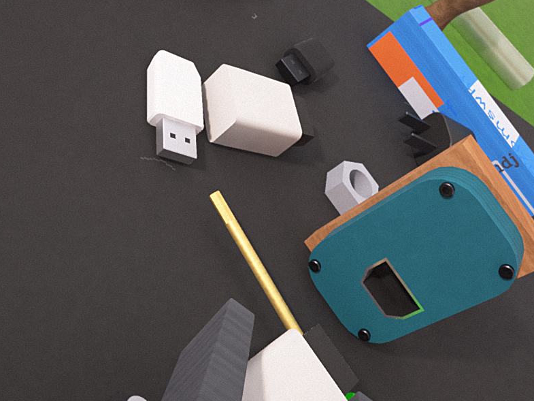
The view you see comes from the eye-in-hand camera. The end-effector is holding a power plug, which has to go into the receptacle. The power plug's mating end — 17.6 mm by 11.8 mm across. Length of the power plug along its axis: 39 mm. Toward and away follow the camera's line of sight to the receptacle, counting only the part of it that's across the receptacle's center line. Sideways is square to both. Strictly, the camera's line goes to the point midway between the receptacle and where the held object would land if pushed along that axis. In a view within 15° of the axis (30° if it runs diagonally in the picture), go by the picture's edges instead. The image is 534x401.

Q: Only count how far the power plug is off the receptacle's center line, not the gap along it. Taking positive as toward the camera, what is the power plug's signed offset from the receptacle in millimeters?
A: -2.3 mm
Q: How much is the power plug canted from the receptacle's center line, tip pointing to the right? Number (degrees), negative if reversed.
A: 8
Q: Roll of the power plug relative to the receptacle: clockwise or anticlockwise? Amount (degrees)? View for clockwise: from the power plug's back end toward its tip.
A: 7° anticlockwise
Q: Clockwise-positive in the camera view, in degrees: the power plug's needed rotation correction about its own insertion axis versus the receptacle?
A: 7°
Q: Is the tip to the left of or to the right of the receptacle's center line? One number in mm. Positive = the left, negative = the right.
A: 2.9
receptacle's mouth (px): (388, 291)
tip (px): (326, 359)
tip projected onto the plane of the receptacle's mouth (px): (377, 290)
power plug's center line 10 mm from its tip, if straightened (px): (308, 383)
